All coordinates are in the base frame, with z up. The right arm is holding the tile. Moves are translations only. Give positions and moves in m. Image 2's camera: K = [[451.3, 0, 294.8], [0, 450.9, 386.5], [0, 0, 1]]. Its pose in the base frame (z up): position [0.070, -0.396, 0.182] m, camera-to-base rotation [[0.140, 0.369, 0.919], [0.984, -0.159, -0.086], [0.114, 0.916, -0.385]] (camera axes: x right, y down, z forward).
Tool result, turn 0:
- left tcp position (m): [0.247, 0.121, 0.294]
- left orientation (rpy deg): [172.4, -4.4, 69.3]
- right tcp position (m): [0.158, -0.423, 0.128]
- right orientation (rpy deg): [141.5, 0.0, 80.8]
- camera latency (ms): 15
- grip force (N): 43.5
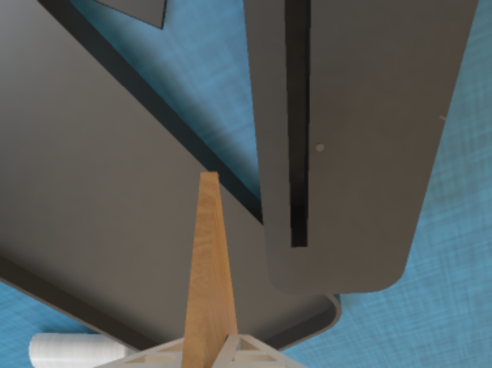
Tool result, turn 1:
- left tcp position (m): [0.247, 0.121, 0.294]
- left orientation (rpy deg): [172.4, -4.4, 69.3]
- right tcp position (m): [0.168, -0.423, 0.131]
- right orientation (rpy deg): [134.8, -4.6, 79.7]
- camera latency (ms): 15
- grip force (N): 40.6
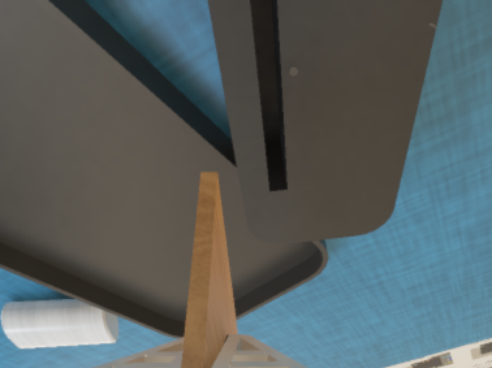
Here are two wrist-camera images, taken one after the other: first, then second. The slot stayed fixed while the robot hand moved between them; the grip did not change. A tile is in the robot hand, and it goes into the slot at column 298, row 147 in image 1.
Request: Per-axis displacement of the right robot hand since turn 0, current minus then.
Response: [0.010, 0.000, 0.003]
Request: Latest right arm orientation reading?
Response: [134.8, -4.6, 79.7]
